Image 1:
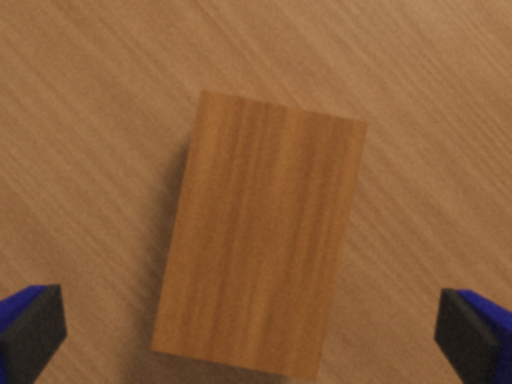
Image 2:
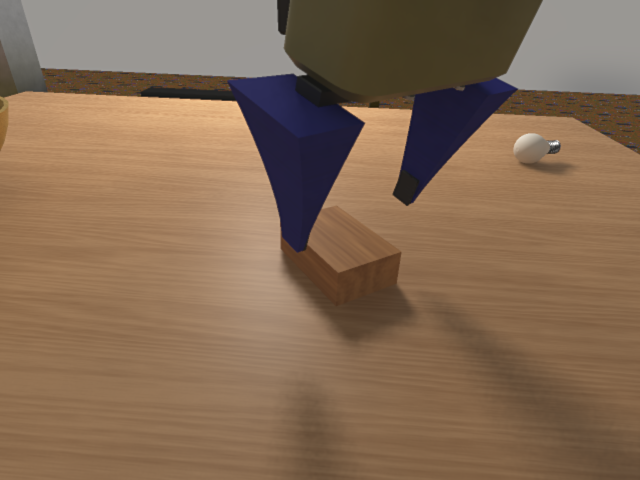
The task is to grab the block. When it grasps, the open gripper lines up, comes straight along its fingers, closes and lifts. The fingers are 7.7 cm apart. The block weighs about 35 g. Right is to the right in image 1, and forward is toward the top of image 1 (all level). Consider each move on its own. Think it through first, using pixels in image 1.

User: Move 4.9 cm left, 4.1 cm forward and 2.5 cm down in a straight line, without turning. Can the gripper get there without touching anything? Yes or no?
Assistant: Path of the gripper's tip: (251, 311) to (68, 129)
Height above the table: 3.8 cm to 1.2 cm
After 3.9 cm, a finger hits the block at (298, 222).
Answer: No

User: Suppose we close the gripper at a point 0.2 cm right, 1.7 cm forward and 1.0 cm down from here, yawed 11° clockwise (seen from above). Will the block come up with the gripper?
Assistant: Open fingertips: (94, 190) and (420, 255)
Their height above the table: 2.7 cm
Way in: clear.
Between the pads: nothing. They close 0.4 cm short of it.
Answer: No.

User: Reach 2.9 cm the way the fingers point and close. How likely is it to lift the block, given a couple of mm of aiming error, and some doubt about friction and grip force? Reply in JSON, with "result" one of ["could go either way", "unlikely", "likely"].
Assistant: Open fingertips: (111, 250) and (391, 253)
Their height above the table: 1.0 cm
Way in: clear.
The fingers overlap it by 1.4 cm from their tips.
Width at the pads: 4.4 cm
Once gripped, the pads press on it about 10° from head-on.
Weight: about 35 g
Center of mass: (258, 231)
The pads can hold that.
Answer: {"result": "likely"}

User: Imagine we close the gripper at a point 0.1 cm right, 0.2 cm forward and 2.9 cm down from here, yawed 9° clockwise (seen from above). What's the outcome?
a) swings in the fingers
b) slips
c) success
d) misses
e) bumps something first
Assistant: Open fingertips: (119, 249) and (392, 294)
Their height above the table: 0.8 cm
Way in: clear.
The fingers overlap it by 1.6 cm from their tips.
Width at the pads: 4.1 cm
Once gripped, the pads press on it head-on.
Weight: about 35 g
Center of mass: (258, 231)
The pads can hold that.
Answer: c

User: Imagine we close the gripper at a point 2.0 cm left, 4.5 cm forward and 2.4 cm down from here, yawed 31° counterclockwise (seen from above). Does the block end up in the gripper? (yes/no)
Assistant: Open fingertips: (50, 187) and (304, 38)
Their height above the table: 1.4 cm
Way in: clear.
The fingers overlap it by 1.0 cm from their tips.
They meet a corner or a slope.
That's too steep for friction to hold.
Answer: no
